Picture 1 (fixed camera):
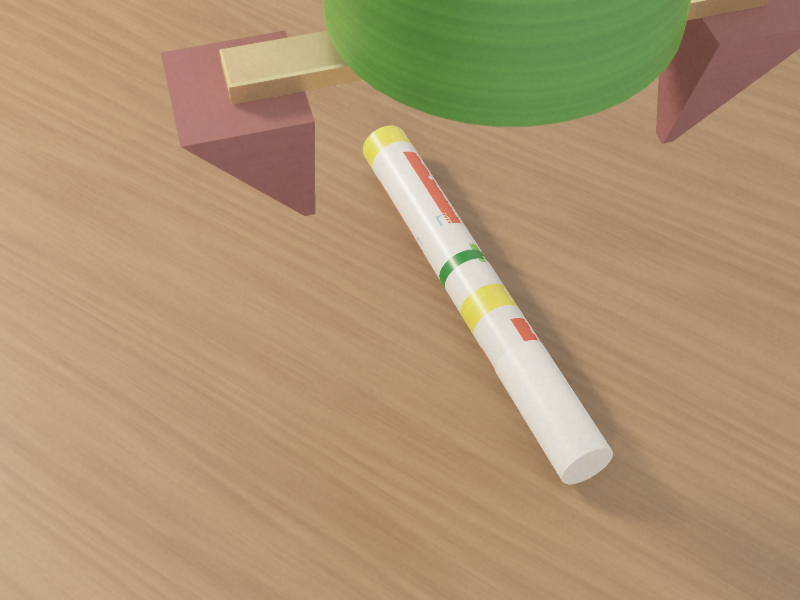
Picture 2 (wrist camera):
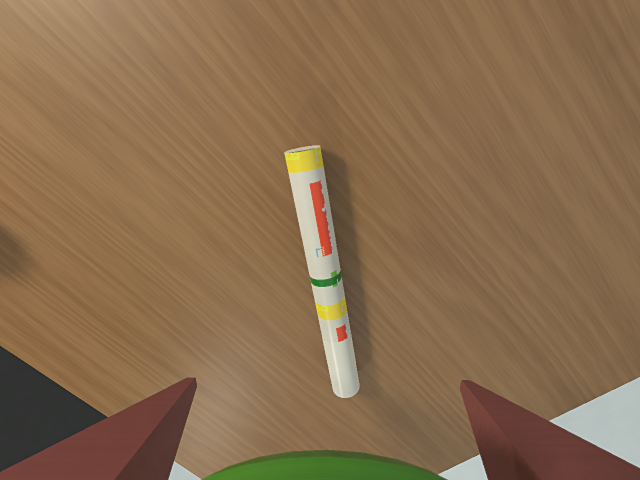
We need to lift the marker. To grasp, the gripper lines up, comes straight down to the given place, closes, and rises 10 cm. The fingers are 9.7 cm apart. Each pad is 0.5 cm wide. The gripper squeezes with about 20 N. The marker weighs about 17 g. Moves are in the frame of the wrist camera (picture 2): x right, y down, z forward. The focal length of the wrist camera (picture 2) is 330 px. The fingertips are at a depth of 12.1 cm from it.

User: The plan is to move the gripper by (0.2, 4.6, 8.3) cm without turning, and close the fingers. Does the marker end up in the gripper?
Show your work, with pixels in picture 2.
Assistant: Open fingertips: (250, 398) and (407, 400)
Their height above the table: 0.7 cm
Way in: clear.
Between the pads: nothing. They close 0.9 cm to the side of it.
Answer: No

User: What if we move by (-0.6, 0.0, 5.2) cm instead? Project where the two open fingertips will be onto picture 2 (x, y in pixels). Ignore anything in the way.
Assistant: (222, 339) and (406, 340)

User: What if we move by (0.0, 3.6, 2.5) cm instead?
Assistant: (217, 438) and (436, 441)
